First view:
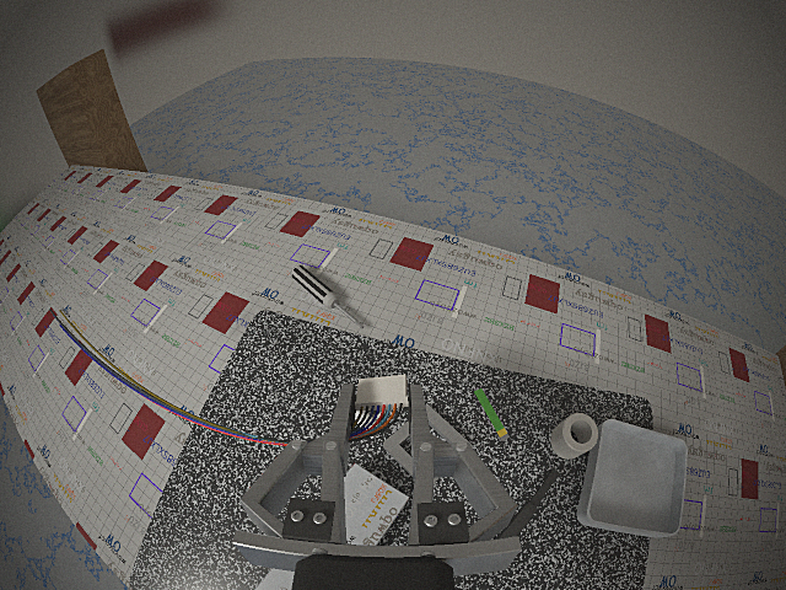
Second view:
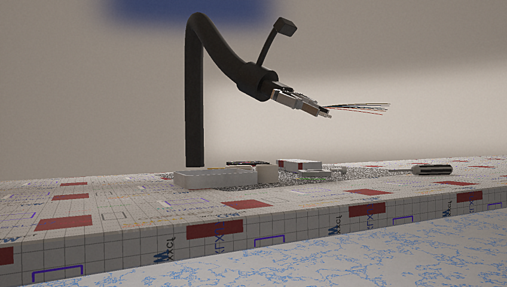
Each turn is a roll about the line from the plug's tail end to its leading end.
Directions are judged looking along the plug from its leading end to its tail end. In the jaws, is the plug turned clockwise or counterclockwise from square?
Clockwise

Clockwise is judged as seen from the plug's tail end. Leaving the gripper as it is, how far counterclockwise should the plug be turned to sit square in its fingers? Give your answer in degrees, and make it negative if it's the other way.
-9

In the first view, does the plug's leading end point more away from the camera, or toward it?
Away
